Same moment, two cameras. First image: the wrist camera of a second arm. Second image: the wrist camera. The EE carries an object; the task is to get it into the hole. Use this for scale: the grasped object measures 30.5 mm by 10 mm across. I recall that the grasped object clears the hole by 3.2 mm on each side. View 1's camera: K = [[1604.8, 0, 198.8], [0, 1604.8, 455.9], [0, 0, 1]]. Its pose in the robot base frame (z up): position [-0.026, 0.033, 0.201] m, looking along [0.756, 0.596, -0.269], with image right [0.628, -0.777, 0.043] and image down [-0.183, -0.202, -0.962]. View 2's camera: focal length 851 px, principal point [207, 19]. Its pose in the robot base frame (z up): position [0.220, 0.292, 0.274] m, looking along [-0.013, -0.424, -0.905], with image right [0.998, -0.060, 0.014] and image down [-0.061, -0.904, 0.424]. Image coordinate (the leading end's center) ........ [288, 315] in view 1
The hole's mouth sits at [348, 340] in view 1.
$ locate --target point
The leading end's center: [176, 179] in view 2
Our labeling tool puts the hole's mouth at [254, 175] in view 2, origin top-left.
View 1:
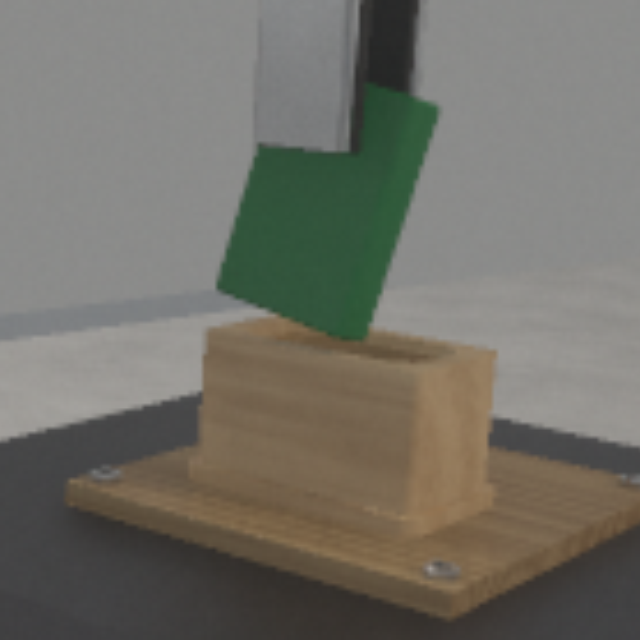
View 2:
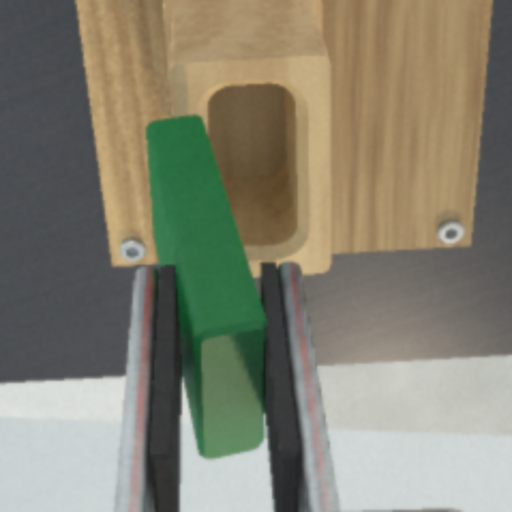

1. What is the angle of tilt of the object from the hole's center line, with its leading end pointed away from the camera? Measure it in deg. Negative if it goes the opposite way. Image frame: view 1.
-4
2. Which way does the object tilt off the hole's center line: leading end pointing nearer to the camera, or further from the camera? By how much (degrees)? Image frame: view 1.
nearer, 4°
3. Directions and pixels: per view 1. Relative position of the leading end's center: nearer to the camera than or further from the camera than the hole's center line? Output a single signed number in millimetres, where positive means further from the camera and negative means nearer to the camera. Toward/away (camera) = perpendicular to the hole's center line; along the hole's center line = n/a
-9.4
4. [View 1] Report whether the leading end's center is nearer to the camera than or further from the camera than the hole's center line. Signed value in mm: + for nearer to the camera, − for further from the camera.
9.4
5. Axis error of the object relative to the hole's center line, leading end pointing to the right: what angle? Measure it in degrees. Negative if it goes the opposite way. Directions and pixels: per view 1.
-14
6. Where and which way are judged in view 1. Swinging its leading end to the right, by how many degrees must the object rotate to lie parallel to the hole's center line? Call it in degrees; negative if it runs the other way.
14
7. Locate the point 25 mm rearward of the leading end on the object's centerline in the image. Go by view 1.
[329, 183]
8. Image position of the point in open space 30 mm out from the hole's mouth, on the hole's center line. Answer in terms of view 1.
[360, 180]
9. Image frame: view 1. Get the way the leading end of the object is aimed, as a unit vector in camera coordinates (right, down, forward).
[-0.29, 0.93, 0.22]
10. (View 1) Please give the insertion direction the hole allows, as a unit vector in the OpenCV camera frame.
[-0.04, 0.96, 0.27]
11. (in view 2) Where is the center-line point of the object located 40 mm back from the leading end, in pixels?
[227, 376]
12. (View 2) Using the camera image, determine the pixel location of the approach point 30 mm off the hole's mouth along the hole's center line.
[266, 288]
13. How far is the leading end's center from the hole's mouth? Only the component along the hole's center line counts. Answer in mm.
5.8 mm
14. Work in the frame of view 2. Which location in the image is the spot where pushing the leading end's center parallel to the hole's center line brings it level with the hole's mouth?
[177, 160]
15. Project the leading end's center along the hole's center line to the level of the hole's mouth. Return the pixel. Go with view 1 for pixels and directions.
[286, 346]
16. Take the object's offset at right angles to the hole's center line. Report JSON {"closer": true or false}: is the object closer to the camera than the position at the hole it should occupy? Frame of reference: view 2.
{"closer": true}
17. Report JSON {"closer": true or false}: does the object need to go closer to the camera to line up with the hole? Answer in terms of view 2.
{"closer": false}
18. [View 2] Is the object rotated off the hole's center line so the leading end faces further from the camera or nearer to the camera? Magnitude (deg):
nearer, 9°
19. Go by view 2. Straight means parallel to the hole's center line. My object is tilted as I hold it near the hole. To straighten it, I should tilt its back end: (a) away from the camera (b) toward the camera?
b
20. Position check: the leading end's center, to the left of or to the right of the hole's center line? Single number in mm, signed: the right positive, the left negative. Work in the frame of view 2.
-14.4
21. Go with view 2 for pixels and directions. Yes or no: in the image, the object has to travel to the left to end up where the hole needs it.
No
